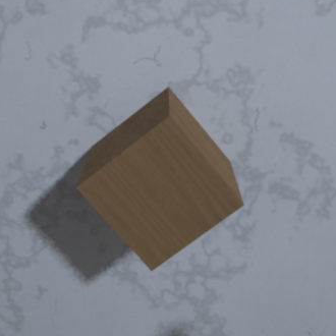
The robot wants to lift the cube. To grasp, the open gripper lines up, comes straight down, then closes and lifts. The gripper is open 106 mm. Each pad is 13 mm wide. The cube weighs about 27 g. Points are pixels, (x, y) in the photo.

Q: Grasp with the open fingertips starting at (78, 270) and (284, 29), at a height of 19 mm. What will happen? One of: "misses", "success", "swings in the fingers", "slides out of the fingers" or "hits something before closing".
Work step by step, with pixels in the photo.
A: Way in: clear.
The fingers overlap it by 17 mm from their tips.
Width at the pads: 37 mm
Once gripped, the pads press on it about 10° from head-on.
Weight: about 27 g
Center of mass: (160, 172), 1 mm horizontally from the middle of where it's gripped
The pads can hold that.
Answer: success
